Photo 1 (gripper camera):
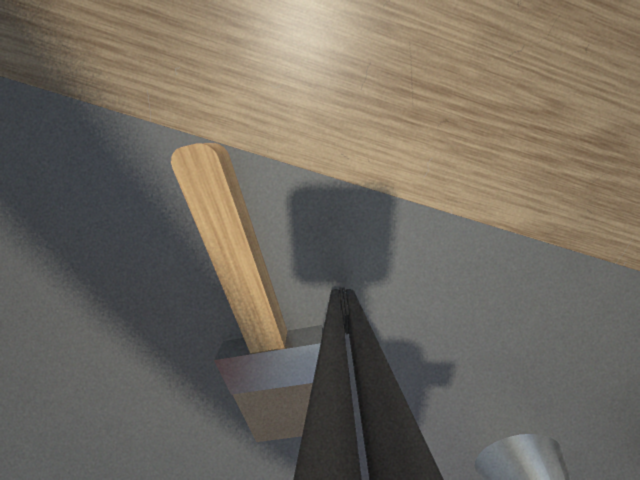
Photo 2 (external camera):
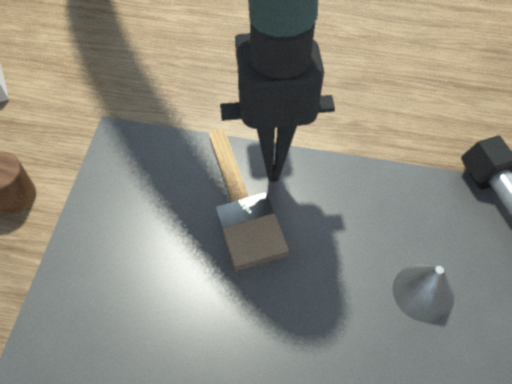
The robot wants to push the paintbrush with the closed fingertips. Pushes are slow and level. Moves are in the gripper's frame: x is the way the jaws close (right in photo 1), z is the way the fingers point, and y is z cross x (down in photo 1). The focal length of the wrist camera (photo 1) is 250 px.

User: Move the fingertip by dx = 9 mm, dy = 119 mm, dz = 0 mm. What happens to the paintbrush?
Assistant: It slides along with almost no turn.
